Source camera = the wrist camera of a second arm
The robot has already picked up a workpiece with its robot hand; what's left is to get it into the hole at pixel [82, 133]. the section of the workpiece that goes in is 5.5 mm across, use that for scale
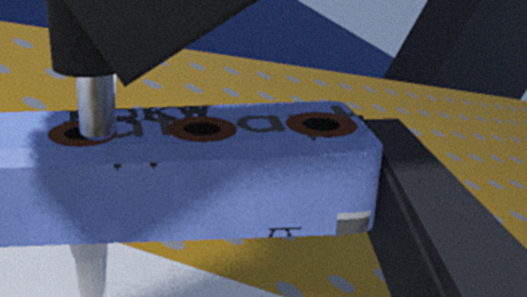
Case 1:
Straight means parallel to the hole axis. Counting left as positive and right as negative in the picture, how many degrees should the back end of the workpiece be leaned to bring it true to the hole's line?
-2°
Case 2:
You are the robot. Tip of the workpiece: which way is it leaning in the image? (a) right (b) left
a
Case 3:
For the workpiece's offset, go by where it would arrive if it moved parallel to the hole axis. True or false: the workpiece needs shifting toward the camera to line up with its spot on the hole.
False
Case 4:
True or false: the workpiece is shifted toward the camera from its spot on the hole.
True
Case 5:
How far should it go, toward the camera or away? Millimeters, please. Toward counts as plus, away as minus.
-8 mm
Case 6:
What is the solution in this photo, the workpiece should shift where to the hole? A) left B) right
A
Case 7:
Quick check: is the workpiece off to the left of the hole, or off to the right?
It's off to the right.
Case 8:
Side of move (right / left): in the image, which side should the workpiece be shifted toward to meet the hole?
Left
